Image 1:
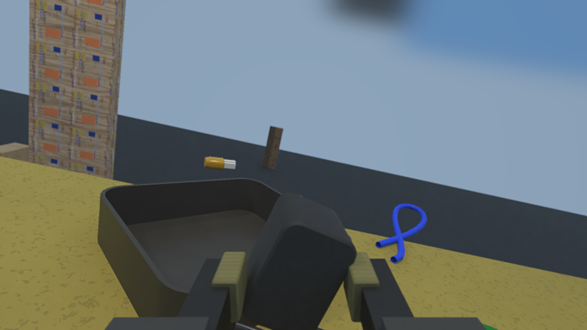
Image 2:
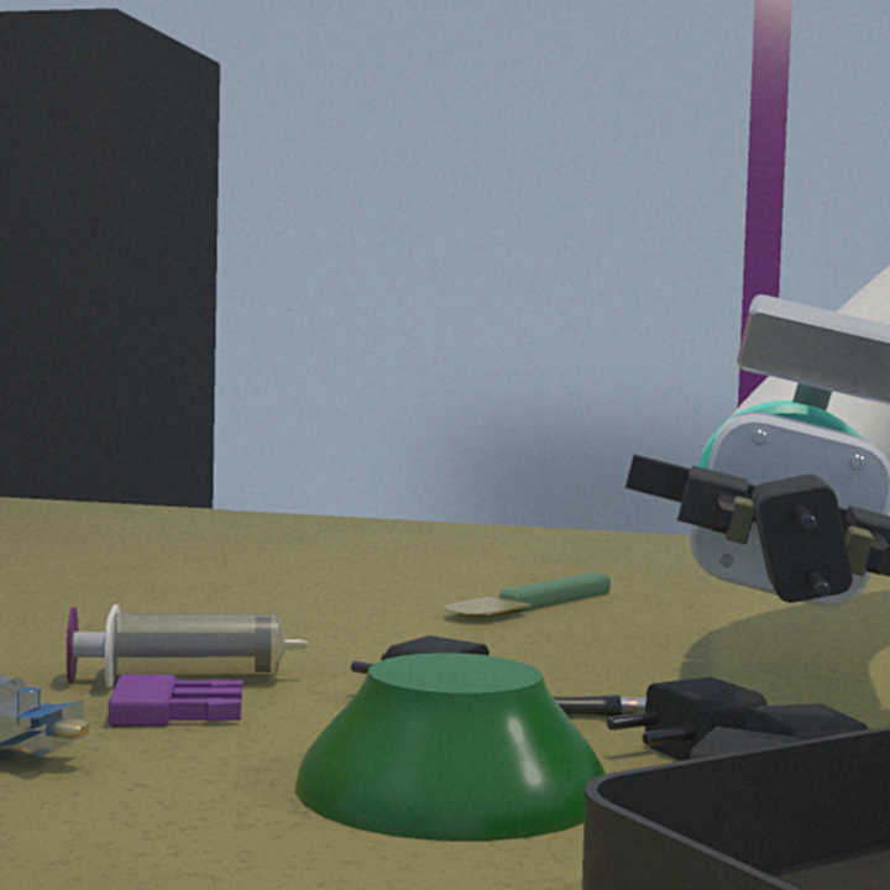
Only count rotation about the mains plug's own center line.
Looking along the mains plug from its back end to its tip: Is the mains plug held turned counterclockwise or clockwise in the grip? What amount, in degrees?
26° clockwise
